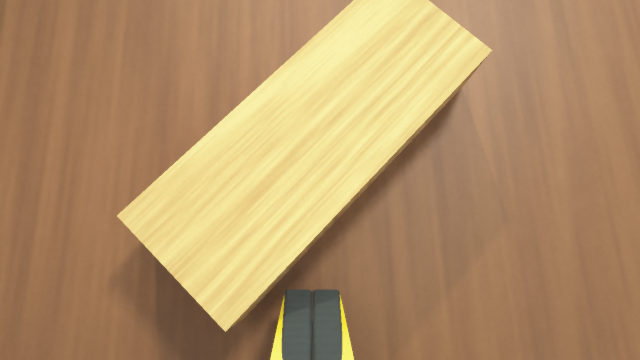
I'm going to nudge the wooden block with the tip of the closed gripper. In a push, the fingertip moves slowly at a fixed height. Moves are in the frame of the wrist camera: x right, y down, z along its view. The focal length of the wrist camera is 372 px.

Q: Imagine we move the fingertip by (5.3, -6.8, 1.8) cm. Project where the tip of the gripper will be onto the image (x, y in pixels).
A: (457, 99)

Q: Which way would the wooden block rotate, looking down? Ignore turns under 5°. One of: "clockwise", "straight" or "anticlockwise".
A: straight
